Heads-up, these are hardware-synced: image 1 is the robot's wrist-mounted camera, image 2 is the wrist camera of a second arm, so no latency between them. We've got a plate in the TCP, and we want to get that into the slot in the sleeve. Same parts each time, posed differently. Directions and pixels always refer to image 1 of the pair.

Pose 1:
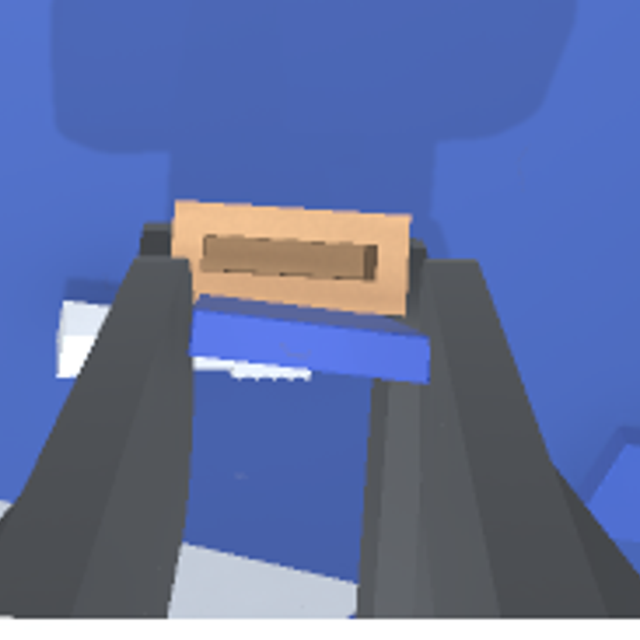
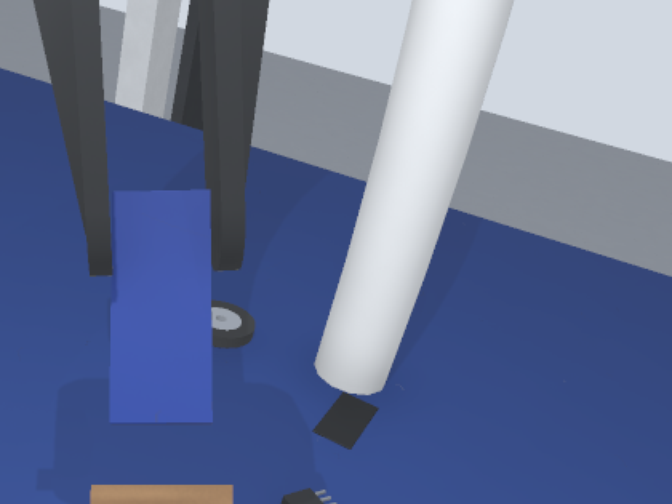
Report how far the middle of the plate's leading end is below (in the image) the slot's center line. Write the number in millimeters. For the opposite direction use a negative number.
7
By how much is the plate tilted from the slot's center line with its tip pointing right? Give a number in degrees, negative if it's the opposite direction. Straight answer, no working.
0.0
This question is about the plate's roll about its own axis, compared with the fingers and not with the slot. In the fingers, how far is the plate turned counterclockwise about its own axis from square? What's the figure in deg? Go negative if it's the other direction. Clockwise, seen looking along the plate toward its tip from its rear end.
-6.5

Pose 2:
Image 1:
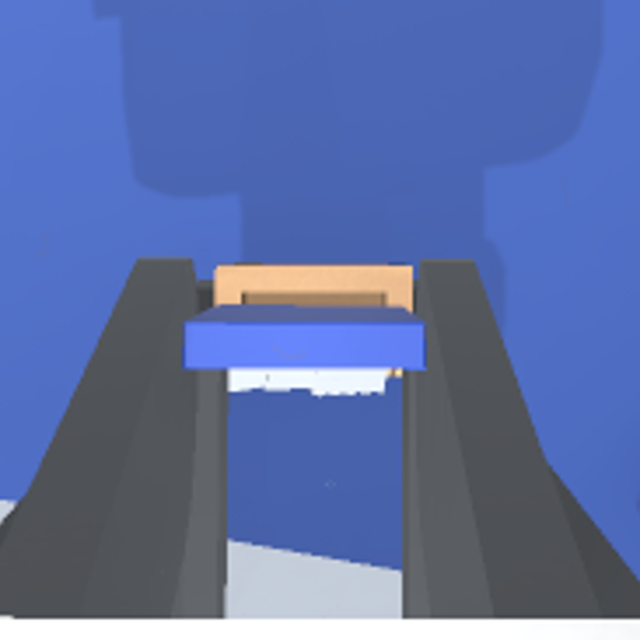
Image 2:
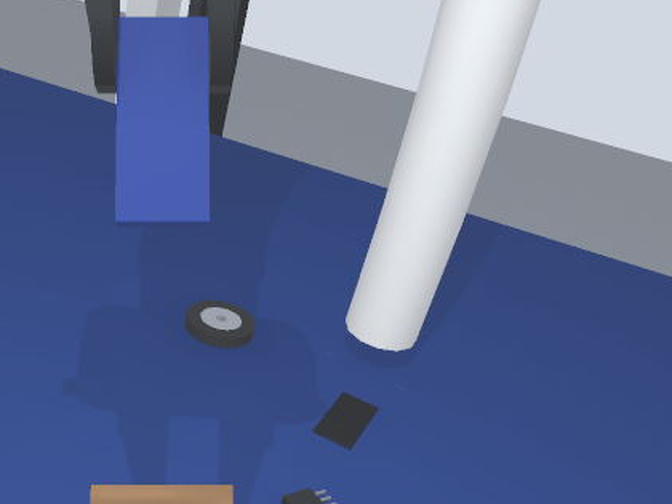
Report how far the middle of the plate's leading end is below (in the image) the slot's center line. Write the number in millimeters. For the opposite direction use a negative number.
0
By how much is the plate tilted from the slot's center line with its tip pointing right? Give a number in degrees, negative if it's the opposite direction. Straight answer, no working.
0.0
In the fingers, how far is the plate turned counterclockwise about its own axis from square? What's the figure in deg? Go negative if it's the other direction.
0.0

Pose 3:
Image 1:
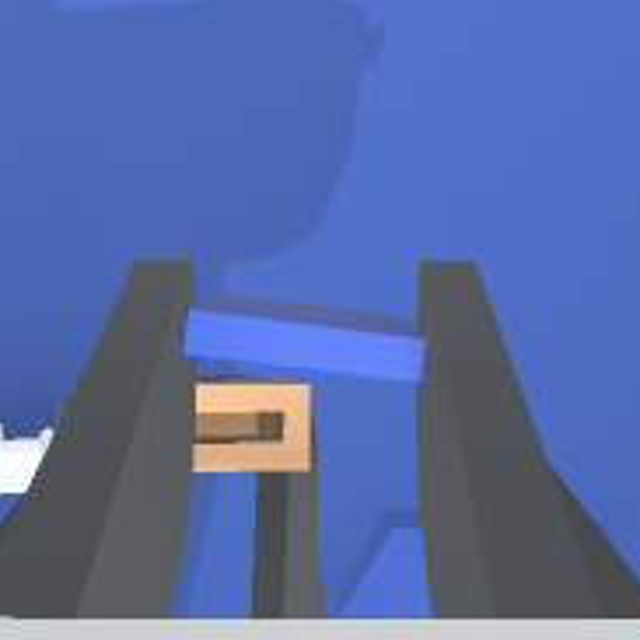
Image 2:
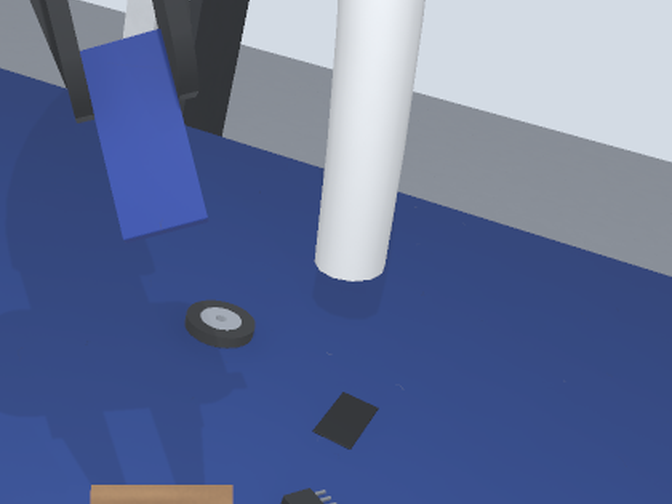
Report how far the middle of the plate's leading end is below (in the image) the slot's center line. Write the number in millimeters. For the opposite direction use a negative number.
-14
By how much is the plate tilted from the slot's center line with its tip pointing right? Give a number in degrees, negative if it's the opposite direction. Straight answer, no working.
13.3
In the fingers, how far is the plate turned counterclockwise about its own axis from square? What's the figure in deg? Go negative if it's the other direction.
-6.6

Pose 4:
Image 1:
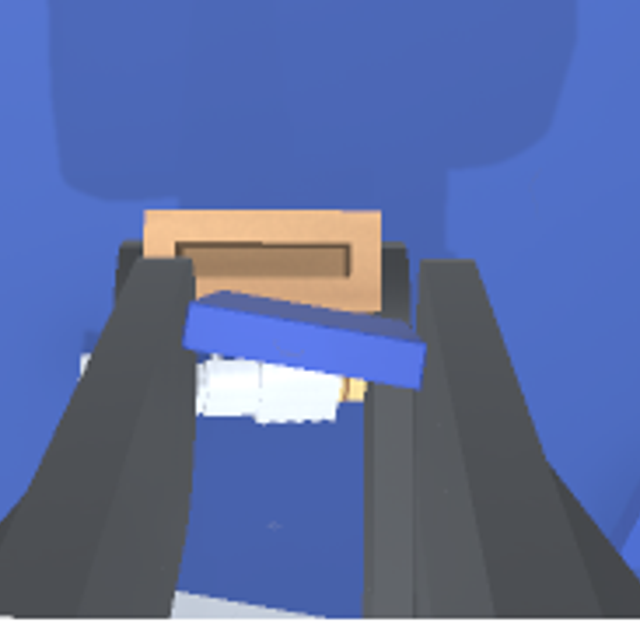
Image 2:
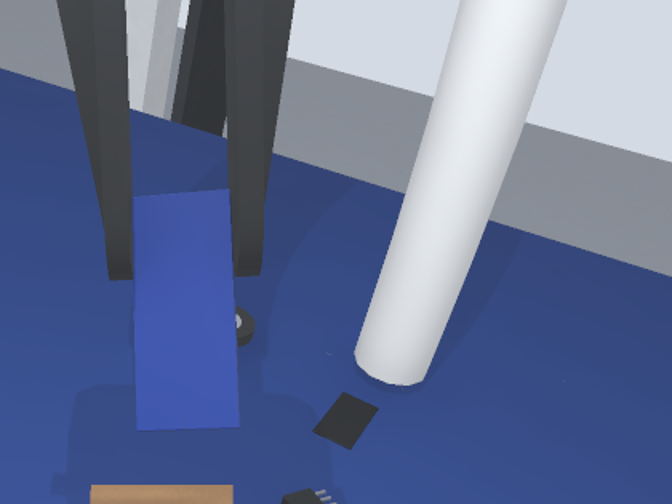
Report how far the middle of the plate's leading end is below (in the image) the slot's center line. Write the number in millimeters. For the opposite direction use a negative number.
7
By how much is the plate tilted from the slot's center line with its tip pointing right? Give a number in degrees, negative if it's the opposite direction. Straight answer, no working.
1.8
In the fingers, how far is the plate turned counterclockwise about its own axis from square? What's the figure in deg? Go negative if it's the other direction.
-9.3

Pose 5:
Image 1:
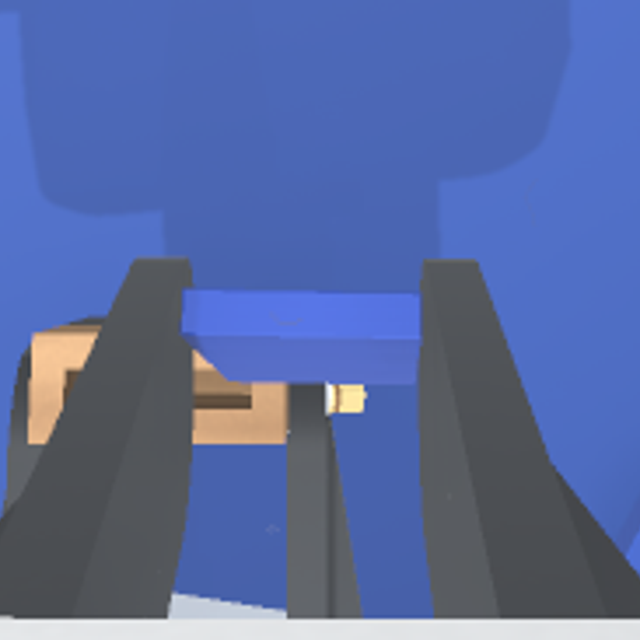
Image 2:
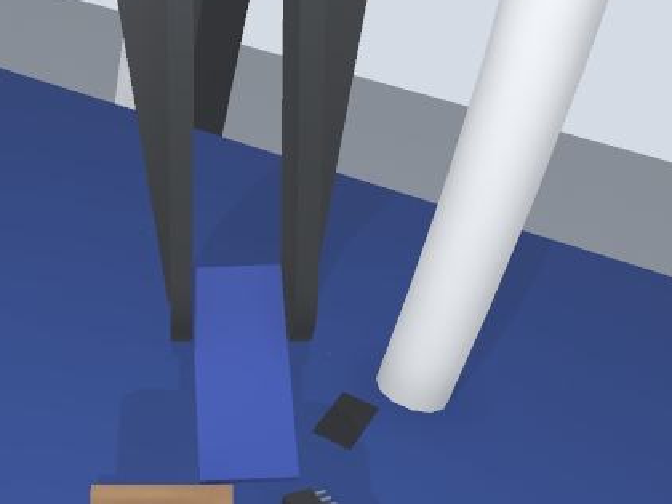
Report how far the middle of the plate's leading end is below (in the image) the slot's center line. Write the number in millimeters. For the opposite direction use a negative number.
-2
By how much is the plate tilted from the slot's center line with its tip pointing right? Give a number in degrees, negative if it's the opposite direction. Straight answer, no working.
2.0
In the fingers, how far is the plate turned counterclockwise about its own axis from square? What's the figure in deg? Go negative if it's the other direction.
-1.0
